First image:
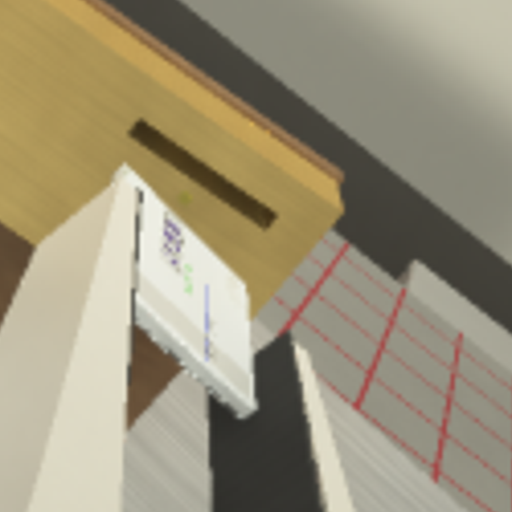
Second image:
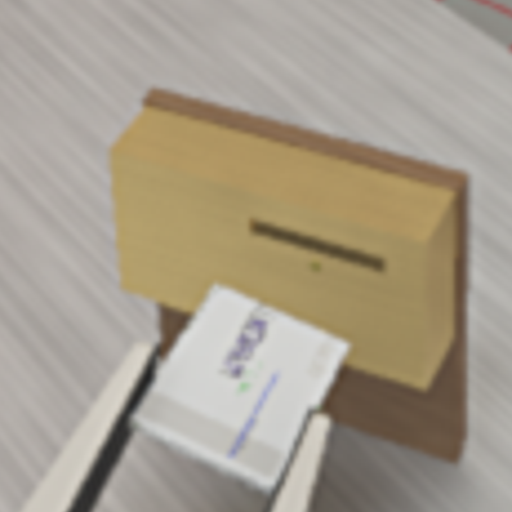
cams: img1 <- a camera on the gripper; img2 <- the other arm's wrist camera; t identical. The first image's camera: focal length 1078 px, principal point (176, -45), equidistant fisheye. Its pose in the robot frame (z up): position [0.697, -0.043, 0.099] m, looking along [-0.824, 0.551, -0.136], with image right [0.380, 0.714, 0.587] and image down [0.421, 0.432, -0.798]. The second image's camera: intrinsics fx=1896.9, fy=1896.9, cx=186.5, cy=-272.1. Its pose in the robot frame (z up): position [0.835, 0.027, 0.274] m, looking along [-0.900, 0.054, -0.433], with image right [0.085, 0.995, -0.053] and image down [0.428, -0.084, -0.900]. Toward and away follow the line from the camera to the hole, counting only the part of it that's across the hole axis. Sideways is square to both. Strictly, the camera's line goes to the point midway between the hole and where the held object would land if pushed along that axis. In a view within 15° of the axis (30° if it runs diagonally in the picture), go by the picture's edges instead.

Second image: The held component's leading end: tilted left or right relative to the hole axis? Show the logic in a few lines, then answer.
Leading end at (280, 317)
30 mm back along its center line: (205, 448)
If it were straight, that would be at (197, 445)
The difference has a component of 8.4 px right
At about 6.74 px/mm, that's 8.4 / 6.74 = 1.2 mm
Its rear end leans asin(1.2 / 30) = 2° that way, so its leading end points left
=> left

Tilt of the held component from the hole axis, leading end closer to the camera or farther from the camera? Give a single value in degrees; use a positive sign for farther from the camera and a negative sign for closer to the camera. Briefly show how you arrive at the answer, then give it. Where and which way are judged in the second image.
If it were straight, the held component would be seen about 49° from end-on
It's seen about 48° from end-on
Its rear end leans 49 - 48 = 1° closer to the camera, so its leading end points farther from the camera
=> 1

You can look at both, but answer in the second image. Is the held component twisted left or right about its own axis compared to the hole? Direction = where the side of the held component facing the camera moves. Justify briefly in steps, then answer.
Across its leading end, its midline runs from (214, 287) to (347, 347)
Matched to the hole, that would run from (214, 298) to (349, 336)
So it's rolled about 12° right
=> right

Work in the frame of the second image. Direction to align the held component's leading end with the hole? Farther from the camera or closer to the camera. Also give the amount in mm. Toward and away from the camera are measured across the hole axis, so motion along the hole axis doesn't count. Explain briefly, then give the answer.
The second image: leading end at (280, 317), hole at (315, 245)
The first image: leading end at (180, 230), hole at (203, 175)
Let g be the gap along the axis, d the offset away from the second image's camera, and s the offset to the right in the second image
s ≈ 1.6 mm
In the second image it looks 12.8 mm out along the axis: 0.73 g + 0.68 d = 12.8
In the first image it looks -2.2 mm across the axis (right is positive): -0.83 d + 0.56 s = -2.2
Solving: g = 14.1 mm, d = 3.7 mm
=> 3.7 mm closer

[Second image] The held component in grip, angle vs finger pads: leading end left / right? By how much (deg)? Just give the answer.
4 degrees right
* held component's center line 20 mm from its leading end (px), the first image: (177, 297)
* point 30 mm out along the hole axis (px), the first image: (194, 256)
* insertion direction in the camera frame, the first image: [0.06, -0.12, 0.99]
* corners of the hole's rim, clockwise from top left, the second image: (248, 217), (384, 258), (384, 273), (249, 232)
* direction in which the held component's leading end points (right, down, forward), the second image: [0.42, -0.41, 0.81]
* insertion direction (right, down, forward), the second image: [0.46, -0.41, 0.79]
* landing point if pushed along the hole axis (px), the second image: (315, 263)
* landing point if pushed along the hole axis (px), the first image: (186, 195)
